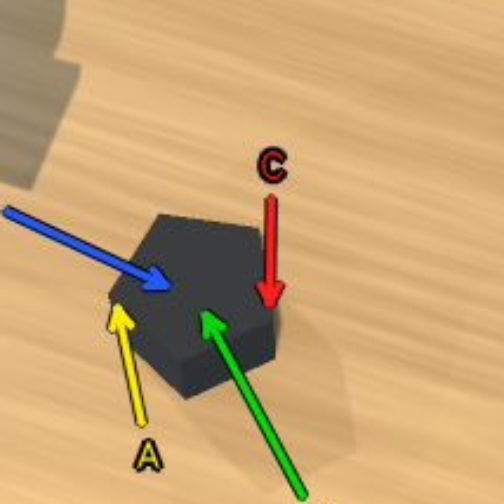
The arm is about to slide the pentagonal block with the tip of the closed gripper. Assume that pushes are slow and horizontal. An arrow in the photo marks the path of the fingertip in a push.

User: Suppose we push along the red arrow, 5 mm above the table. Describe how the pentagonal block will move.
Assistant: It slides, and turns clockwise by about 20° (seen from above).

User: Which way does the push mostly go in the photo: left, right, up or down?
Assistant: down
